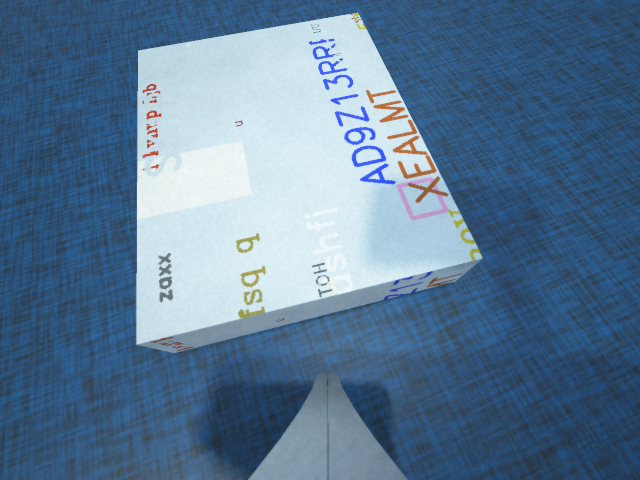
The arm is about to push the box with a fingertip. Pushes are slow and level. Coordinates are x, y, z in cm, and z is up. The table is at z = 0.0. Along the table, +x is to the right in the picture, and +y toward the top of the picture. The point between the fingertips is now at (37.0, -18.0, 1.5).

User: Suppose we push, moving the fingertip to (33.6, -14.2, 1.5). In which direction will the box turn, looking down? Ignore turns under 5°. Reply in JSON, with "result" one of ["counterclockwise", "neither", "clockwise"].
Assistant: {"result": "clockwise"}
